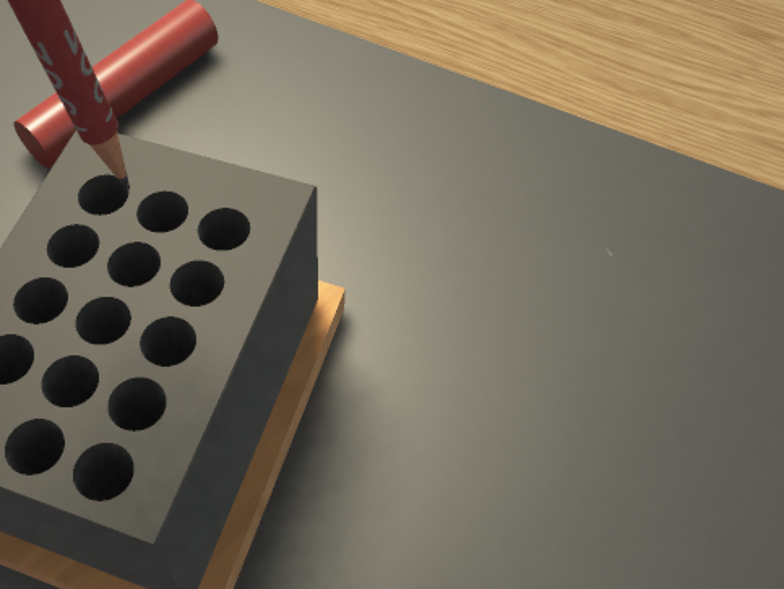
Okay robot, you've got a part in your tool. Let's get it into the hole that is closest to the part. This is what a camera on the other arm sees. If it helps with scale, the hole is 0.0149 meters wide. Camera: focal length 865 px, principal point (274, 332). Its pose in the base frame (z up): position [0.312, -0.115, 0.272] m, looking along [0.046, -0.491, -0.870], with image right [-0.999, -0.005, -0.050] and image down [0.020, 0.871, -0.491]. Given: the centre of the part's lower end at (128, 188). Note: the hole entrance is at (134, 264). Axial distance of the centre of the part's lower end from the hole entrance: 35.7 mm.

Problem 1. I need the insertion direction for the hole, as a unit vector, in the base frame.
[0.00, 0.00, -1.00]

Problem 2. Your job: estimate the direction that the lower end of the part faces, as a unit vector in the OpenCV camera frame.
[0.19, 0.52, 0.84]

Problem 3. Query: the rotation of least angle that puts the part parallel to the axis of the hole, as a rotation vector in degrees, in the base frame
[-2, -8, 0]

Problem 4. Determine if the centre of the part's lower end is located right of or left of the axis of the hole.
right

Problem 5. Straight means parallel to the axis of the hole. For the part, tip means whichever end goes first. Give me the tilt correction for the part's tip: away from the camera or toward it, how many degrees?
Away from the camera, 5°

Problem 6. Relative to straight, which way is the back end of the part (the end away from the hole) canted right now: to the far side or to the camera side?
Far side

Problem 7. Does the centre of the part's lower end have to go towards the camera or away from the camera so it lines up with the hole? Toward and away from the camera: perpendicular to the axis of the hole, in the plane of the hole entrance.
away

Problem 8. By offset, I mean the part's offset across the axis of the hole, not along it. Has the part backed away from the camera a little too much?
No

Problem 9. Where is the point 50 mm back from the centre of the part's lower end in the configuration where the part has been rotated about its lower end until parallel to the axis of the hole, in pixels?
(75, 18)

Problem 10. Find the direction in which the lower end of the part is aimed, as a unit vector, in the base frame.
[-0.14, 0.04, -0.99]

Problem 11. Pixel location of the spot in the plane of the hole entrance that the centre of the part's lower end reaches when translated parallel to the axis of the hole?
(154, 271)

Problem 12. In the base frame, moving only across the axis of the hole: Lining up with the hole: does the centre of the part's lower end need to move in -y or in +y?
-y

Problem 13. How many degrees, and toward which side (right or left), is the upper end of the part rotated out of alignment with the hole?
7° to the left

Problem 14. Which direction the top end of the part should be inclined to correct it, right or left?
It should be inclined to the right.

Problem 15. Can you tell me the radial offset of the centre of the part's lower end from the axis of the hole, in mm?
6 mm
